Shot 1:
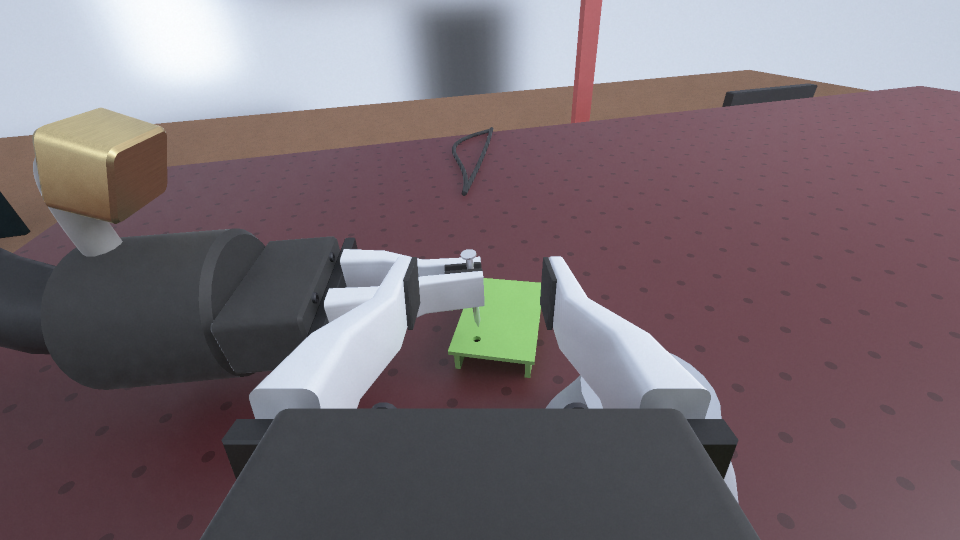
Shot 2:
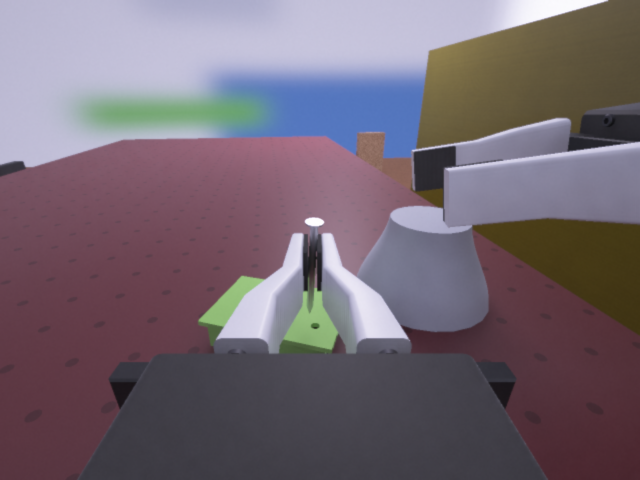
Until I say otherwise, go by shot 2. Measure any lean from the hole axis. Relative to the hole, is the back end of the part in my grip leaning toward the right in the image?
Yes
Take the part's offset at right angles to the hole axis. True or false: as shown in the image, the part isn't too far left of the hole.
False
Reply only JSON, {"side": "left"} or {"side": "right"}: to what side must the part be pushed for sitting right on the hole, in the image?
{"side": "right"}
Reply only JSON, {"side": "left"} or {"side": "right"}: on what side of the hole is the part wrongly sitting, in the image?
{"side": "left"}
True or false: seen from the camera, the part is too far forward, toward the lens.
False
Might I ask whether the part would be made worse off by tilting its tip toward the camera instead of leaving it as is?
No
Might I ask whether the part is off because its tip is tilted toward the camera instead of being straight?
No
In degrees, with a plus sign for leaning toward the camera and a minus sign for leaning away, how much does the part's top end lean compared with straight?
+3.2°
